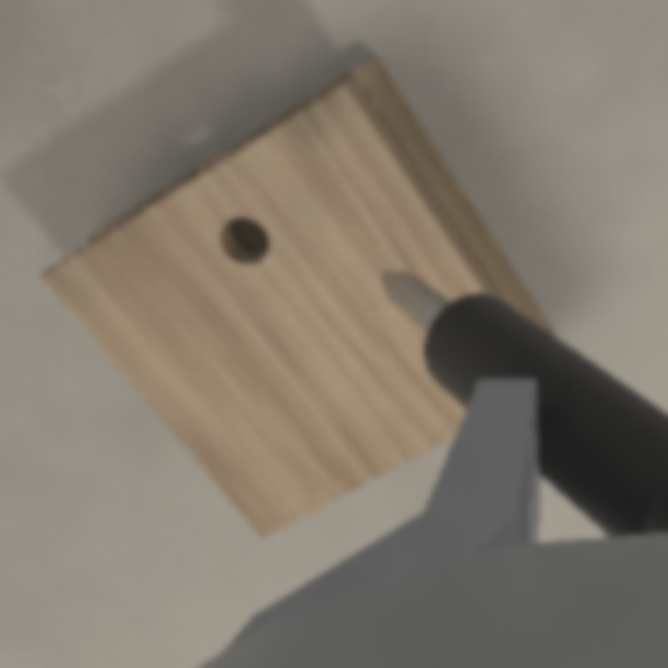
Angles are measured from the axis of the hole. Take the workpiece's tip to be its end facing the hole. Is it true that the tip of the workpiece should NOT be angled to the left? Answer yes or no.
yes
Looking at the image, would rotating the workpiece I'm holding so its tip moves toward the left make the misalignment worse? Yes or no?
Yes
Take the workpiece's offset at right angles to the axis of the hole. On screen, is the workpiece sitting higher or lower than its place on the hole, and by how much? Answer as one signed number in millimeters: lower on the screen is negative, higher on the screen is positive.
+4.1 mm
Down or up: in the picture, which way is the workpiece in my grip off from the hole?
up
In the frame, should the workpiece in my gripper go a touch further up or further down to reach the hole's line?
down
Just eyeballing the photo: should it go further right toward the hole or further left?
It should go further left.
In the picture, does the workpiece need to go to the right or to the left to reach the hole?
It needs to go to the left.
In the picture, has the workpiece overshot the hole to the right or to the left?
It has overshot to the right.
